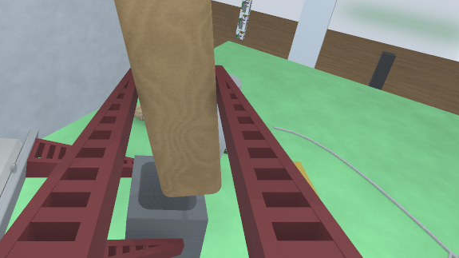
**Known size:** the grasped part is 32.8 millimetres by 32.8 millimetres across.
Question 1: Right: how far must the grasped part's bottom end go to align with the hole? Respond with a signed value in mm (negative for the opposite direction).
-12
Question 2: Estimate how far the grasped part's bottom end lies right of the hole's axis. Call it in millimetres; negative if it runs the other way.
12
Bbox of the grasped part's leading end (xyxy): [160, 141, 223, 198]
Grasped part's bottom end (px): (190,167)
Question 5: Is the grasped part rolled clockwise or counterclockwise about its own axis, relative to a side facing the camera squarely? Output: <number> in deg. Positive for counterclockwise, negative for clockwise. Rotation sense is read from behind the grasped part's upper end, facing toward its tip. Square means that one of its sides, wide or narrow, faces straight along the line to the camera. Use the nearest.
-4.9
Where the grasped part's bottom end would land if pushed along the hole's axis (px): (185,197)
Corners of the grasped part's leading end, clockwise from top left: (163,146), (215,141), (223,193), (160,198)
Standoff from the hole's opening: 24 mm
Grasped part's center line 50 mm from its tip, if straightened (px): (203,92)
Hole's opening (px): (167,183)
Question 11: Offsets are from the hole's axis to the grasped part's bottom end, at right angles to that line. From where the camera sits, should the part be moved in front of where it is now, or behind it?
behind
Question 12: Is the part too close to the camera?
Yes.
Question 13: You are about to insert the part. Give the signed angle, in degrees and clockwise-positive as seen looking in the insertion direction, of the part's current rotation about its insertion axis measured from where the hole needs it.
+2.6°
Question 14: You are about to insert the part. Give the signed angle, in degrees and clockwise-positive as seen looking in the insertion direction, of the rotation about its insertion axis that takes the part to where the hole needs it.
-2.6°
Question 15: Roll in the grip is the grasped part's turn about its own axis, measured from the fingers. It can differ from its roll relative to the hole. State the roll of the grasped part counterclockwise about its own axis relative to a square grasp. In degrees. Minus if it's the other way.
0.5
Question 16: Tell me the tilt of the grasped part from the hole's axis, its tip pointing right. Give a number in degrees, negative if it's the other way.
11.9
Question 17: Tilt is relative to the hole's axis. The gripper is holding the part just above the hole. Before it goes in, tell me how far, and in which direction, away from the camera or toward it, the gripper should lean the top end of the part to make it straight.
11.3 degrees, away from the camera
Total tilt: 16.4 degrees
